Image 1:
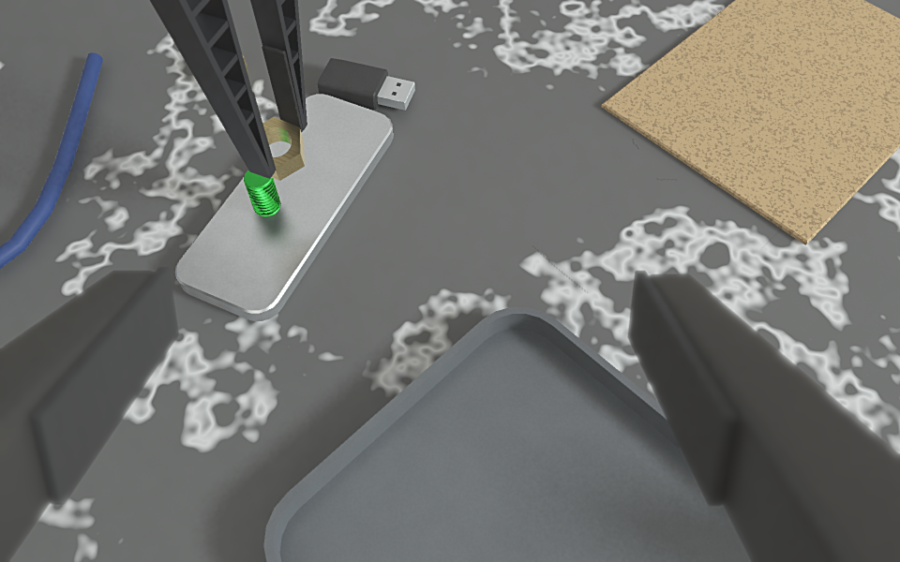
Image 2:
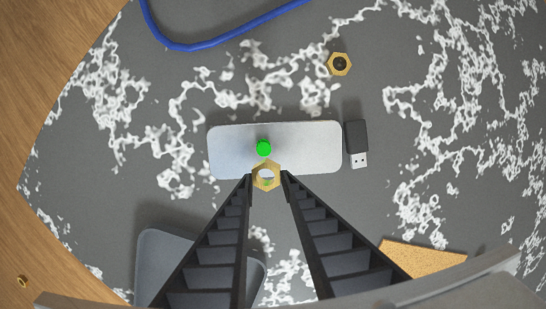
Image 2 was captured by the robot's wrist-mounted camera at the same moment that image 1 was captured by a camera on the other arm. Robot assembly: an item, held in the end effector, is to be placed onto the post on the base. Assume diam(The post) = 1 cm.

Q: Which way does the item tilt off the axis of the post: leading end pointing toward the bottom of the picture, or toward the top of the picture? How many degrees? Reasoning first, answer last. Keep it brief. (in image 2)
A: Leading end at (267, 171)
10 mm back along its center line: (265, 178)
If it were straight, that would be at (268, 176)
The difference has a component of 1.7 px toward the bottom of the picture
At about 1.69 px/mm, that's 1.7 / 1.69 = 1.0 mm
Its back end leans asin(1.0 / 10) = 6° that way, so its leading end points toward the top of the picture
So: up, 6°

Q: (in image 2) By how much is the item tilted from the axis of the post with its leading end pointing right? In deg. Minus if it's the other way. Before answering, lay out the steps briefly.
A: Leading end at (267, 171)
10 mm back along its center line: (265, 178)
If it were straight, that would be at (268, 176)
The difference has a component of 3.0 px left
At about 1.77 px/mm, that's 3.0 / 1.77 = 1.7 mm
Its back end leans asin(1.7 / 10) = 10° that way, so its leading end points right
So: 10

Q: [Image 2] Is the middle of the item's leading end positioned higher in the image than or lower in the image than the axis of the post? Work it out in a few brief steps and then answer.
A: Leading end at (267, 171), post at (263, 149)
Gap along the axis ≈ 14.4 mm
Pushed straight on, it lands at (266, 165)
Its miss has a component of 16.2 px toward the bottom of the picture
Scale that way ≈ 1.51 px/mm
Offset = 16.2 / 1.51 = 10.7 mm
So: lower

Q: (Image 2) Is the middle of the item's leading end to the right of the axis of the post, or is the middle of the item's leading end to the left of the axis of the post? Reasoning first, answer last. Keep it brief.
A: Leading end at (267, 171), post at (263, 149)
Gap along the axis ≈ 14.4 mm
Pushed straight on, it lands at (266, 165)
Its miss has a component of 2.7 px right
Scale that way ≈ 1.54 px/mm
Offset = 2.7 / 1.54 = 1.8 mm
So: right
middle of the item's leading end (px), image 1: (279, 156)
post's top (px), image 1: (257, 176)
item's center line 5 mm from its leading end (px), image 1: (276, 148)
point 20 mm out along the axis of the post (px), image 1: (244, 136)
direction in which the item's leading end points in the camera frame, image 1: [-0.01, 0.35, 0.94]
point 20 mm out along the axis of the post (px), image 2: (264, 156)
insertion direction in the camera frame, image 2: [-0.06, -0.21, 0.98]
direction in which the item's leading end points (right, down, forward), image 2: [0.11, -0.31, 0.95]
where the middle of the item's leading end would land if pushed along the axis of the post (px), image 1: (287, 184)

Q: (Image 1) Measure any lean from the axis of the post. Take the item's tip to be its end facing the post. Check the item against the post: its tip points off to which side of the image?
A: Right

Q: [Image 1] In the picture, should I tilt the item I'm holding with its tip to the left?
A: Yes

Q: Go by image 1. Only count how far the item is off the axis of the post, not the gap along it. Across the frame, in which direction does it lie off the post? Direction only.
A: right

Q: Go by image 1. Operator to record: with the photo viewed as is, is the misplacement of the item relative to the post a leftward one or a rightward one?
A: Rightward

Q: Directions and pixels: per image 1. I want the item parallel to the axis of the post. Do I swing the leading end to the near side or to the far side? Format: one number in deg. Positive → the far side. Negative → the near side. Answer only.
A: -11

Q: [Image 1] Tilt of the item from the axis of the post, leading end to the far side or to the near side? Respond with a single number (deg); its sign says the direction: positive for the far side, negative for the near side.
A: 11
